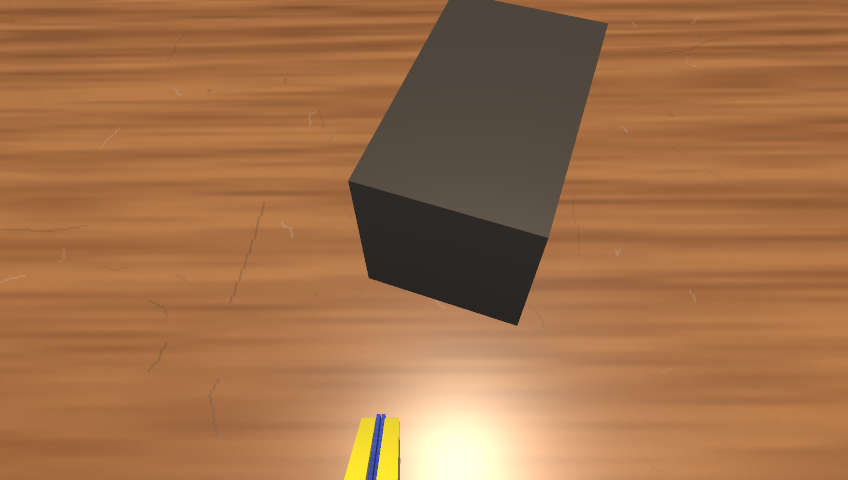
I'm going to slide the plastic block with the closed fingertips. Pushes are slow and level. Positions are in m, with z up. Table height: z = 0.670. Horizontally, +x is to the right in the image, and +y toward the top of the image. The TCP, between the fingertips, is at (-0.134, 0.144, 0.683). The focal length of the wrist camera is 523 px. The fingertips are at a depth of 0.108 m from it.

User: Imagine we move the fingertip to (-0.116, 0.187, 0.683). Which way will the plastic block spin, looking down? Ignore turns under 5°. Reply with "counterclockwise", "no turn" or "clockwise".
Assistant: no turn

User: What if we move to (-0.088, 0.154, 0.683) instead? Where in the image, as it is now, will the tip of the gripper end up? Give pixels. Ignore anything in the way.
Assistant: (596, 384)
